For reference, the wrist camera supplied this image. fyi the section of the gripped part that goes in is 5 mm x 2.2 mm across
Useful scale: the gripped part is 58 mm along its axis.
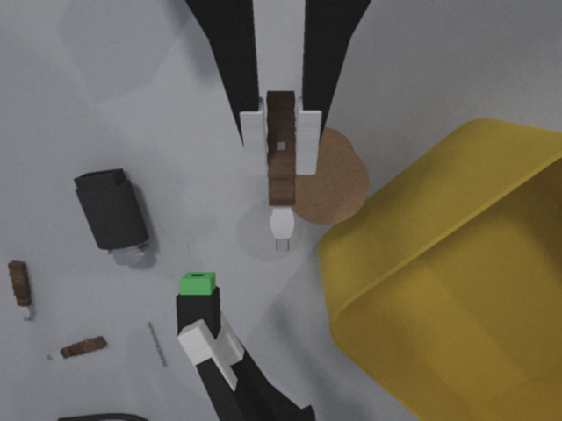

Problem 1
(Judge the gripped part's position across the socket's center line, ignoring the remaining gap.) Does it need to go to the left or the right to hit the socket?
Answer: left
